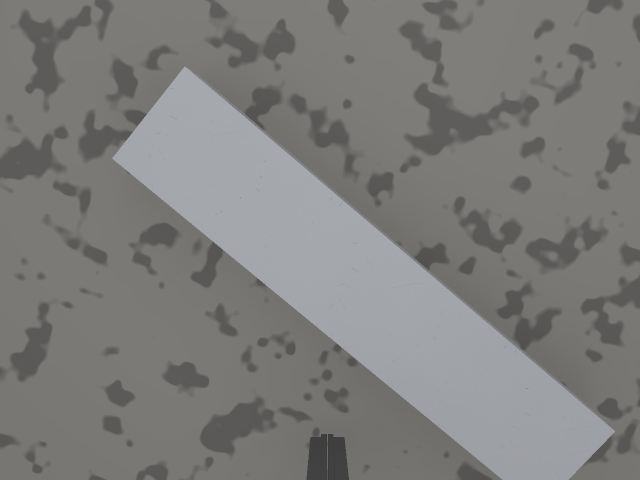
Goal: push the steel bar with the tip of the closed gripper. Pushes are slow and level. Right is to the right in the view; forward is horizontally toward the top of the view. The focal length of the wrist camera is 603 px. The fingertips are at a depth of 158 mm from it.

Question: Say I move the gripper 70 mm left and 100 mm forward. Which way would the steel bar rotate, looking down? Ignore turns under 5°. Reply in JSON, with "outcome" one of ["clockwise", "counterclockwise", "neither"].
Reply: {"outcome": "neither"}

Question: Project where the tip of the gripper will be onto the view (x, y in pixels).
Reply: (38, 64)
